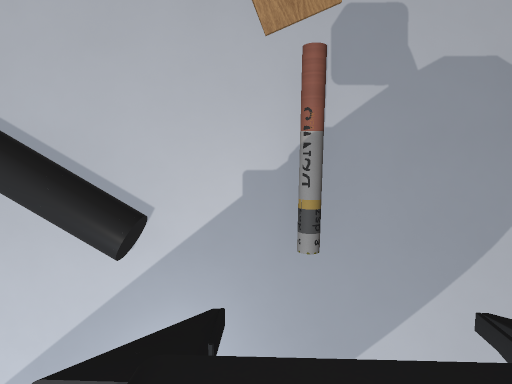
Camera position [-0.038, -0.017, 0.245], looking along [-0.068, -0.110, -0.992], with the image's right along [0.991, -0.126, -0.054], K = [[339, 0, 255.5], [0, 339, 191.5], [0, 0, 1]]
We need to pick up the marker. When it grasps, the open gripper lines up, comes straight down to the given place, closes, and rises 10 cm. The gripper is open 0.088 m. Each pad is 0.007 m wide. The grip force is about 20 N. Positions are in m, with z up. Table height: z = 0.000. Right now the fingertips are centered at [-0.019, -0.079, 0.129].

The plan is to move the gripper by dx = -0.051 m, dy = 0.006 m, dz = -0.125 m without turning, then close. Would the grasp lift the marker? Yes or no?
No

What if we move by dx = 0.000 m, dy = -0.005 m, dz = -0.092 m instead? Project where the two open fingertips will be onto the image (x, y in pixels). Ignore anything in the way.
[247, 254] and [388, 255]
